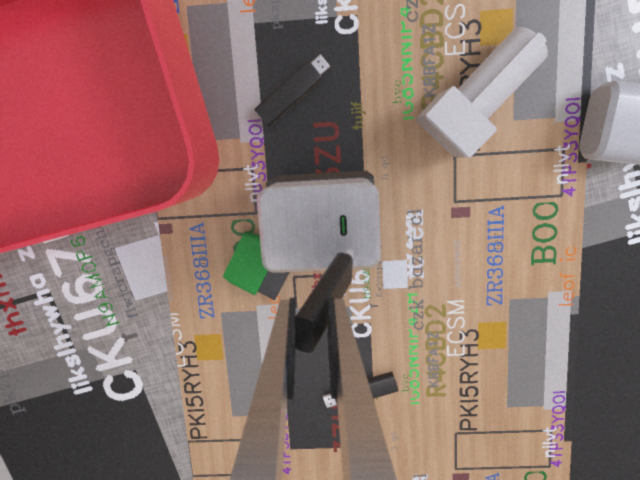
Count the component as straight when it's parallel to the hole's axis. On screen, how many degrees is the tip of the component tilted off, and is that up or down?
16°, up
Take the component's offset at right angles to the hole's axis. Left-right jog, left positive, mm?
2 mm
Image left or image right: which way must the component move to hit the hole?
Image left
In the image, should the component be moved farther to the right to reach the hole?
No
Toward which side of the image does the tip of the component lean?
Right
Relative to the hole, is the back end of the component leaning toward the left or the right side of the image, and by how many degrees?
Toward the left side, 18 degrees
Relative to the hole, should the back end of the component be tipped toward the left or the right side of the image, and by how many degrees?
Toward the right side, 18 degrees
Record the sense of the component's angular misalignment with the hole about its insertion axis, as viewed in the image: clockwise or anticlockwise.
clockwise
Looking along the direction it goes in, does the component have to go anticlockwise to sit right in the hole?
Yes
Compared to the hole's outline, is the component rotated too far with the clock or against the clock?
with
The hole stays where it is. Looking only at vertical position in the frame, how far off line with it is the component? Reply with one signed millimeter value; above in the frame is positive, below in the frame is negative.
-10 mm
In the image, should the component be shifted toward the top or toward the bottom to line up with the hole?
Toward the top
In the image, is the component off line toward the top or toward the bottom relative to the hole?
Toward the bottom
